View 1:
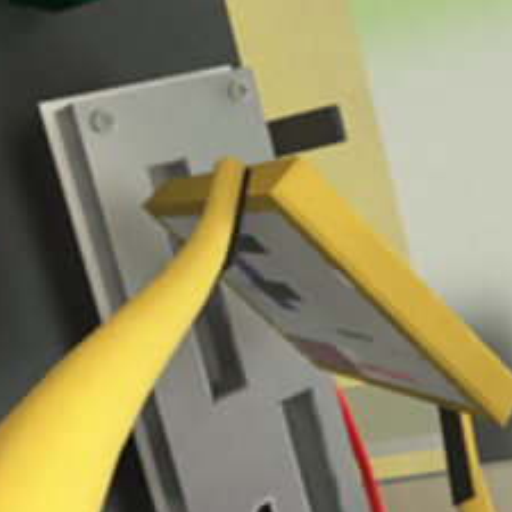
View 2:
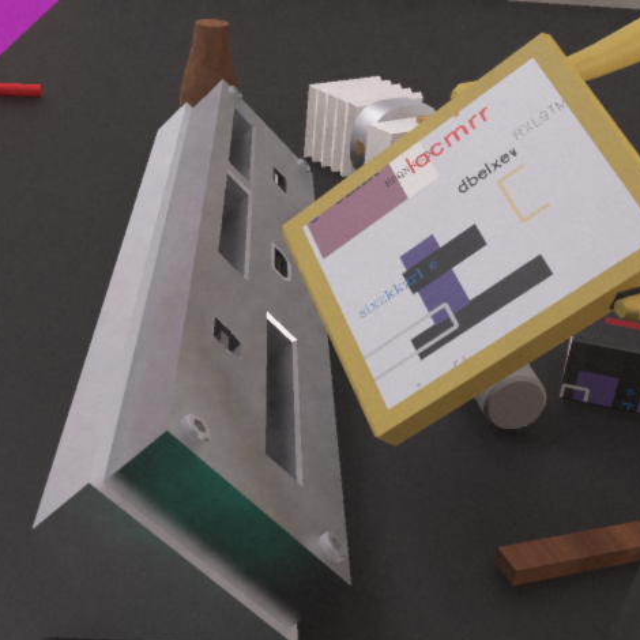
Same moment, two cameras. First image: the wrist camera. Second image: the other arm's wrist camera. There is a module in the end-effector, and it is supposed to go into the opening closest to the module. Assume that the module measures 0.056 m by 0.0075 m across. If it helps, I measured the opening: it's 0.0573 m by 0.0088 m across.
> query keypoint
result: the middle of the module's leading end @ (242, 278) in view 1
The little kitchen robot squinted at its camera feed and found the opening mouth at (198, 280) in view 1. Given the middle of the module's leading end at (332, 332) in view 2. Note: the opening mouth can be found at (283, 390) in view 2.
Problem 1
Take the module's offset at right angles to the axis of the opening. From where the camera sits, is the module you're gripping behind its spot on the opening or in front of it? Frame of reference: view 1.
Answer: Behind

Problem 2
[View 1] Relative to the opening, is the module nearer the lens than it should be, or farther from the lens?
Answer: Farther

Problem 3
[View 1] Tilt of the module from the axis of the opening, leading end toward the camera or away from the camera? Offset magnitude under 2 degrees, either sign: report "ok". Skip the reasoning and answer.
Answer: away

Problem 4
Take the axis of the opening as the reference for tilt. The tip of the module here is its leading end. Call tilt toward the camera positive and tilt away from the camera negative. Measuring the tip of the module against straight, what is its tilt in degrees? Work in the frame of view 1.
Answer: -4°

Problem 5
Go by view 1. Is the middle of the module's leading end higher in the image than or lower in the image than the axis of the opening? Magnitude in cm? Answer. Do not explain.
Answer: higher, 0.1 cm

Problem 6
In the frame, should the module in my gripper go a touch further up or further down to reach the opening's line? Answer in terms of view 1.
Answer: down

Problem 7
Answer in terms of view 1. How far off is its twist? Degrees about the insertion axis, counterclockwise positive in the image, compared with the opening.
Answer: +32

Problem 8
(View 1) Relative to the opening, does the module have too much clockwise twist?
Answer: No.

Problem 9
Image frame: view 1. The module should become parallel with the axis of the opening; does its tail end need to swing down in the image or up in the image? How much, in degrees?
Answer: up, 1 degree

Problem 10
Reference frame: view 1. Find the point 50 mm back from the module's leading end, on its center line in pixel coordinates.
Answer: (355, 292)

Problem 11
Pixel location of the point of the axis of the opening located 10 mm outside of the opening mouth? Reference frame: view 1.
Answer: (216, 282)

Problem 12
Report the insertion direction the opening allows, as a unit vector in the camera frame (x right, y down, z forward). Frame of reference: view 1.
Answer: [-0.54, 0.06, 0.84]

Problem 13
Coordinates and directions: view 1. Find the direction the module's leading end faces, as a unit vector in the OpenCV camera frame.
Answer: [-0.48, 0.05, 0.88]

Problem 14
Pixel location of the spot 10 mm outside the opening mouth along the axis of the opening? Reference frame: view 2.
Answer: (317, 362)

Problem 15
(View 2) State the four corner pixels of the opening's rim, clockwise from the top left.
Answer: (269, 315), (294, 339), (299, 481), (268, 453)

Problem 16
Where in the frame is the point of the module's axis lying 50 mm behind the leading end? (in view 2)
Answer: (541, 189)

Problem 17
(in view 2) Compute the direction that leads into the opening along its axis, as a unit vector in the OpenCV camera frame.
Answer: [-0.73, 0.58, 0.35]

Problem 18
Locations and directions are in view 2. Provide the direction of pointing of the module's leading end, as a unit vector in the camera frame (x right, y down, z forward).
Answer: [-0.78, 0.53, 0.33]

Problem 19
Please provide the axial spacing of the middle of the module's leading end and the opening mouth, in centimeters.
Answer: 1.7 cm

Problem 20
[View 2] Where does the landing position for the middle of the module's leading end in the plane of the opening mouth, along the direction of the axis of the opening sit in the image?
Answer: (272, 380)

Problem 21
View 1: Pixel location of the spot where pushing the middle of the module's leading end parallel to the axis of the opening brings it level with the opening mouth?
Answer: (210, 275)
